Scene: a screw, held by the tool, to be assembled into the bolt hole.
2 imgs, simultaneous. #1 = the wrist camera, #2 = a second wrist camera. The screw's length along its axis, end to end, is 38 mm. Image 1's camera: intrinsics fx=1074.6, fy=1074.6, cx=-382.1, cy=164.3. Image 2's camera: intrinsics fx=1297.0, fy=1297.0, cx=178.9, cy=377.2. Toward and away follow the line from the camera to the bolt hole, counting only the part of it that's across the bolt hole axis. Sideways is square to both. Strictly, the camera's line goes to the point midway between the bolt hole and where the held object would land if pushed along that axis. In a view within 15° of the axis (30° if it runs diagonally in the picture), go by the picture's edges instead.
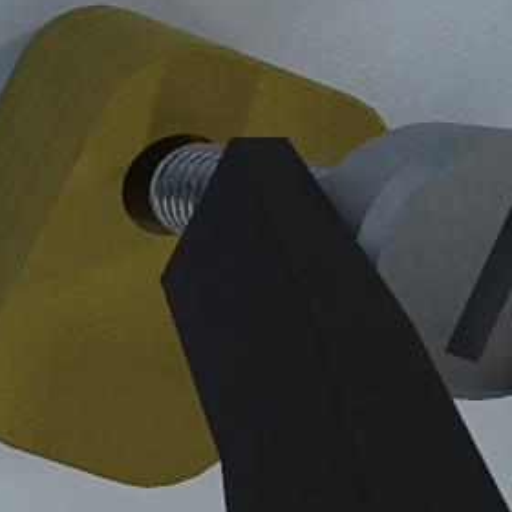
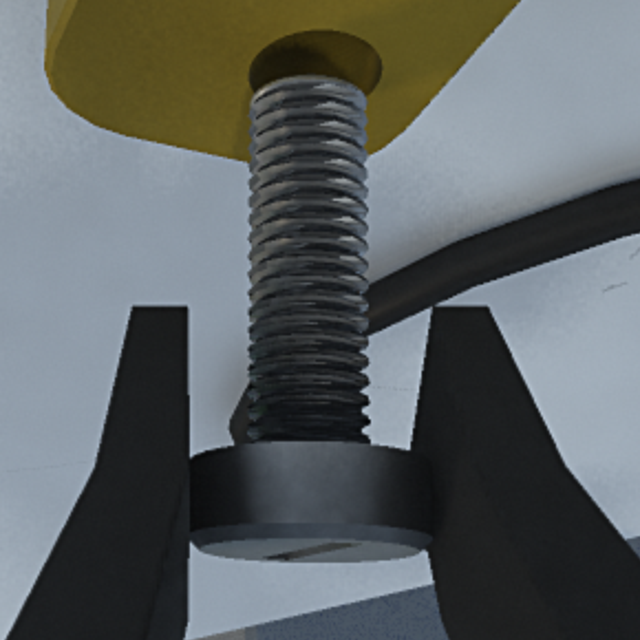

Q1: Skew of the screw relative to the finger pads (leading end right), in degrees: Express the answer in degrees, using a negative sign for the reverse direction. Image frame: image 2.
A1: +1
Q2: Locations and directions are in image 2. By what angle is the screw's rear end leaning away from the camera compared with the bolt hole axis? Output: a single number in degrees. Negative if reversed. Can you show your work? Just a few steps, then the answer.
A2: If it were straight, the screw would be seen about 53° from end-on
It's seen about 64° from end-on
Its rear end leans 64 - 53 = 11° away from the camera, so its leading end points toward the camera
So: +11
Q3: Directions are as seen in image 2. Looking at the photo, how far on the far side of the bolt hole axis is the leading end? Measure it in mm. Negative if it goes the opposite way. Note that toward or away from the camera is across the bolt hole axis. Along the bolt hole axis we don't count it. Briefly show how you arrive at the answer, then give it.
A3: Image 2: leading end at (307, 99), bolt hole at (315, 74)
Image 1: leading end at (194, 189), bolt hole at (176, 185)
Let g be the gap along the axis, d the offset away from image 2's camera, and s the offset to the right in image 2
s ≈ -0.7 mm
In image 2 it looks 2.0 mm out along the axis: 0.79 g + 0.62 d = 2.0
In image 1 it looks 1.5 mm out along the axis: 0.54 g - 0.55 d - 0.64 s = 1.5
Solving: g = 2.3 mm, d = 0.3 mm
So: +0.3
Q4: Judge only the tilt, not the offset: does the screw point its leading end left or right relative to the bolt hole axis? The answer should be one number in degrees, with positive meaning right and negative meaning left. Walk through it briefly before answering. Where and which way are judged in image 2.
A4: Leading end at (307, 99)
30 mm back along its center line: (308, 449)
If it were straight, that would be at (324, 427)
The difference has a component of 18.0 px left
At about 13.12 px/mm, that's 18.0 / 13.12 = 1.4 mm
Its rear end leans asin(1.4 / 30) = 3° that way, so its leading end points right
So: +3
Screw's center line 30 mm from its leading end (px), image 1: (412, 246)
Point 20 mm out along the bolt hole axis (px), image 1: (288, 261)
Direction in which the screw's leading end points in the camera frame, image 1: [-0.01, -0.12, 0.99]
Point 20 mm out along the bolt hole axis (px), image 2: (326, 280)
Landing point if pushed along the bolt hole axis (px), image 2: (306, 77)
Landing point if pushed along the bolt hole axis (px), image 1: (183, 181)
